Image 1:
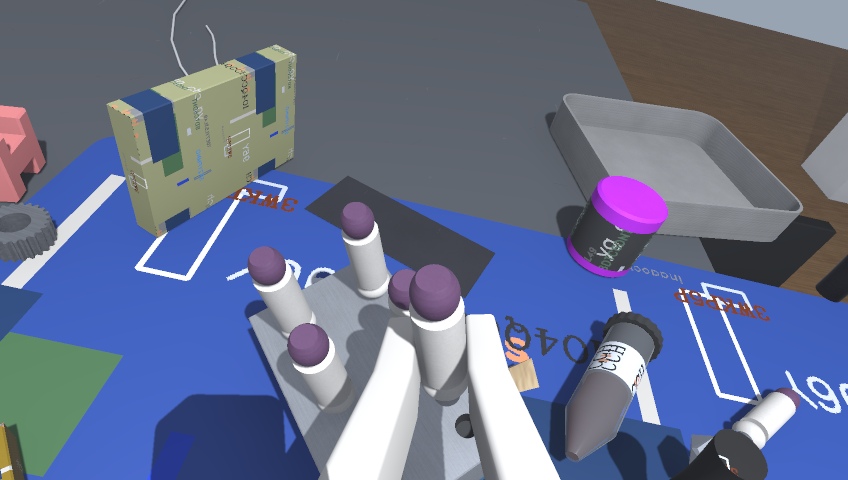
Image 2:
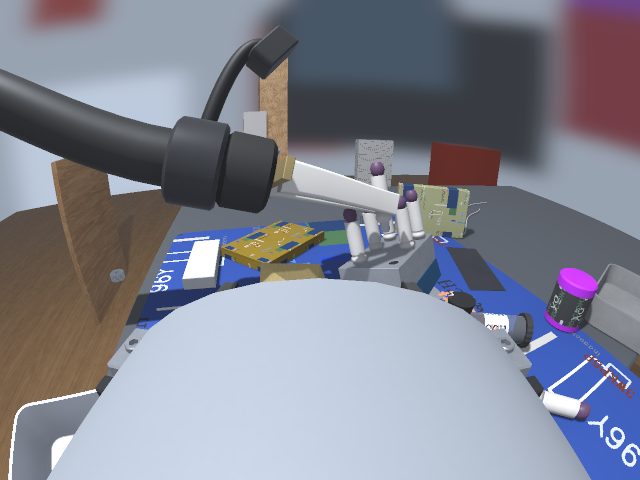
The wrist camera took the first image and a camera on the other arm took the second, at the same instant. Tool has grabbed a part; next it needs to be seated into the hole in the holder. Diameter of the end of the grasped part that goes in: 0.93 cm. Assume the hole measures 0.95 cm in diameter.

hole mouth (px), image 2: (393, 262)
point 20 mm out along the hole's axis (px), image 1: (467, 408)
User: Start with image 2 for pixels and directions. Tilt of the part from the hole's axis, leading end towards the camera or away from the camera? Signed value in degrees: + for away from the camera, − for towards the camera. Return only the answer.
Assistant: -5
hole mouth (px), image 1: (467, 425)
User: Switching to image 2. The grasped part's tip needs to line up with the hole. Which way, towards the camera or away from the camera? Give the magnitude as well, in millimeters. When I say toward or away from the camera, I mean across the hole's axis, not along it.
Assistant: 6.9 mm towards
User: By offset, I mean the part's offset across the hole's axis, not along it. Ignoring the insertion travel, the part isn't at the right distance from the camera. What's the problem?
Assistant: It's too far from the camera.
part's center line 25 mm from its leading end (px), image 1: (442, 360)
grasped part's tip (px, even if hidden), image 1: (447, 396)
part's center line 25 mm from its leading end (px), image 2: (382, 205)
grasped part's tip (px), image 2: (385, 232)
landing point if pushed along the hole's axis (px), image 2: (390, 260)
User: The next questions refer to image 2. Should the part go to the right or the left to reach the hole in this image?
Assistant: The right
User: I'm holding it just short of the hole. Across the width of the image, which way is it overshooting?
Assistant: To the left.
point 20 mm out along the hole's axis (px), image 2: (390, 242)
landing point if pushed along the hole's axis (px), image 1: (448, 422)
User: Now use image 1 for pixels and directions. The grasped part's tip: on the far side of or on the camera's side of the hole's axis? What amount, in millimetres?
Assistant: 1.0 mm to the far side
